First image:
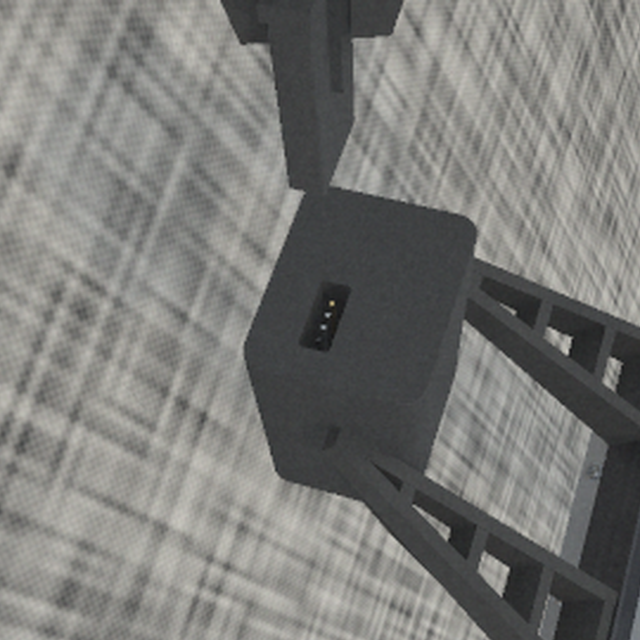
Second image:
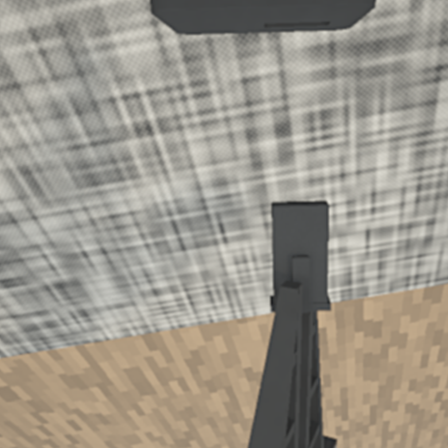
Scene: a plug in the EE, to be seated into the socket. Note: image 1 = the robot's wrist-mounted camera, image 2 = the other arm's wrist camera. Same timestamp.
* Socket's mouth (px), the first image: (325, 316)
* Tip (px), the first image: (322, 154)
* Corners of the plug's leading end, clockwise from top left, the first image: (319, 112), (356, 119), (325, 198), (288, 189)
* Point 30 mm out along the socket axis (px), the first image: (311, 186)
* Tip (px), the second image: (299, 202)
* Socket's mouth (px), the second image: (296, 24)
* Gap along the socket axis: 37.0 mm
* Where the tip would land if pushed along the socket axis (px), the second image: (300, 22)
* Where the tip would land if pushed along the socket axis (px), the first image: (336, 321)

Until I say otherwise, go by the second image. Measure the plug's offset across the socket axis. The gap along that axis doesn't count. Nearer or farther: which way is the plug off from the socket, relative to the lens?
Nearer

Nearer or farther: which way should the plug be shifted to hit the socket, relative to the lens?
Farther

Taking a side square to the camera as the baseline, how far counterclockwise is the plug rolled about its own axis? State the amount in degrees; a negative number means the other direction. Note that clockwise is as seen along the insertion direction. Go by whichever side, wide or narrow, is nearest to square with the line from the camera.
-3.9

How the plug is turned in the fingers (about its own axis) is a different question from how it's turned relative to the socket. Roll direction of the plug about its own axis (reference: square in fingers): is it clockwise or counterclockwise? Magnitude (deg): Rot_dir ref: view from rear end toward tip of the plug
Clockwise, 20.3°

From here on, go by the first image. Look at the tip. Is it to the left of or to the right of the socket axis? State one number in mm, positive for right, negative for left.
1.8
